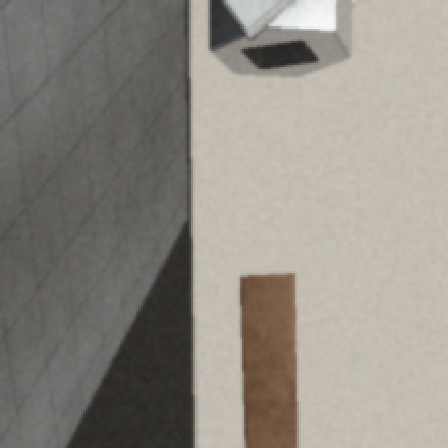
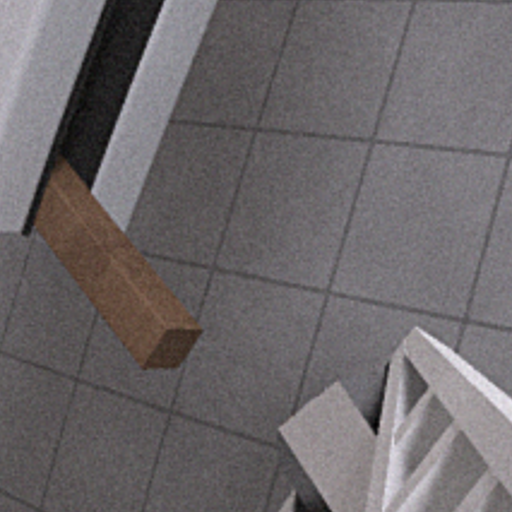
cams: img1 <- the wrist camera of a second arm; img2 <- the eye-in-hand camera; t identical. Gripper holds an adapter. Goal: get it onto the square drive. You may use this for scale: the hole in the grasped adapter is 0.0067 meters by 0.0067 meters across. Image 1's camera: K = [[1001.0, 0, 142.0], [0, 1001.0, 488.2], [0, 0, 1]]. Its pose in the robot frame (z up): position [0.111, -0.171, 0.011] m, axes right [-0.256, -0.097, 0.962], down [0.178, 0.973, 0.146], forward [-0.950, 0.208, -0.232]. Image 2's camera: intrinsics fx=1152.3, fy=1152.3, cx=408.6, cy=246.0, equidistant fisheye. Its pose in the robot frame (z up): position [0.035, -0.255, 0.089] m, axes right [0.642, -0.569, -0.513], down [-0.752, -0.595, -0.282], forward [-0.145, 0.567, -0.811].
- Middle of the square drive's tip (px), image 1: (267, 275)
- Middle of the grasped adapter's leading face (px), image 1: (280, 55)
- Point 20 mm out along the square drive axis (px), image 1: (262, 98)
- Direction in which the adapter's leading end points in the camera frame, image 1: [-0.01, 1.00, 0.07]
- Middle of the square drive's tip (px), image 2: (172, 349)
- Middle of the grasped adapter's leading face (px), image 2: (332, 414)
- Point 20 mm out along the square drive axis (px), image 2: (275, 474)
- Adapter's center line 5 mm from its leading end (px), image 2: (358, 452)
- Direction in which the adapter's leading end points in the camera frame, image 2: [-0.55, -0.71, 0.45]
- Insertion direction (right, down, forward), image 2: [-0.64, -0.63, 0.44]
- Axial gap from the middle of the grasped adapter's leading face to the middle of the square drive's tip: 21.9 mm
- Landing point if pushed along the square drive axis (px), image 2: (210, 276)
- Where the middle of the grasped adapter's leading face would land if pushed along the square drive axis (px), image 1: (285, 271)
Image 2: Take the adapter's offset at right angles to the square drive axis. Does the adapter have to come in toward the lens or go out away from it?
out
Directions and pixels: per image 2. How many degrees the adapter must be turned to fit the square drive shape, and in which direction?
18° counterclockwise
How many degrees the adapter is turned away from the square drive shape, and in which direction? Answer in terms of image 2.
18° clockwise
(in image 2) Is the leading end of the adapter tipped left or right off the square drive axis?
Right
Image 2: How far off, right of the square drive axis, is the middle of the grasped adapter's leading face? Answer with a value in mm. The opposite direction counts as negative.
8.6
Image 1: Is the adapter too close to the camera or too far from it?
Too close
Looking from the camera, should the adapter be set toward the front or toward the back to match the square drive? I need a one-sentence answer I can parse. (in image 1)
It should be set toward the back.
